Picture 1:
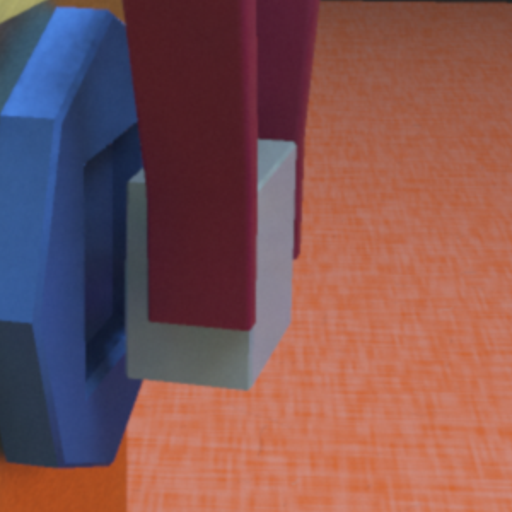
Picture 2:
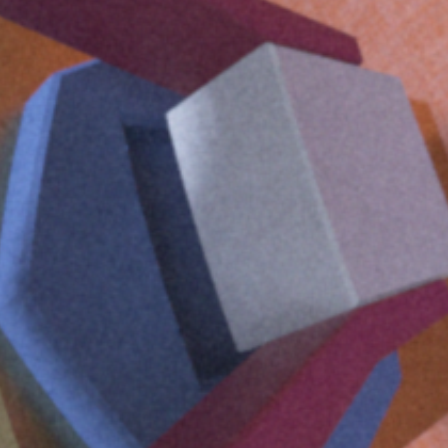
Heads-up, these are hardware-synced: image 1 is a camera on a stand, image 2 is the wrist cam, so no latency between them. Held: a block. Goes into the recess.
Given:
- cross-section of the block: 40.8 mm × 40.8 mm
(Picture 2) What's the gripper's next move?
It's lined up and straight, so push it straight in.
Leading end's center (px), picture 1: (152,251)
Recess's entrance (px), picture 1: (119,249)
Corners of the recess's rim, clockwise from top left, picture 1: (86,170), (148,119), (147,317), (87,390)
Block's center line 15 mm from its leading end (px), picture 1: (222,257)
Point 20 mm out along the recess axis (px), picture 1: (212,257)
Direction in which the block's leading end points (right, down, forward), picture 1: [-0.96, -0.08, 0.27]
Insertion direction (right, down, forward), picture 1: [-0.96, -0.08, 0.27]
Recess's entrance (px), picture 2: (249,235)
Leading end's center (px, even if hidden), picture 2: (273,223)
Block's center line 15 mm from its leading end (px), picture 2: (332,193)
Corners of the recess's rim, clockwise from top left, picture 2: (128,120), (286,132), (354,324), (205,380)
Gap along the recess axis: 7.2 mm
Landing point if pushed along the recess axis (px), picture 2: (248,236)
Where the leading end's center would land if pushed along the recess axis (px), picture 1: (118,248)
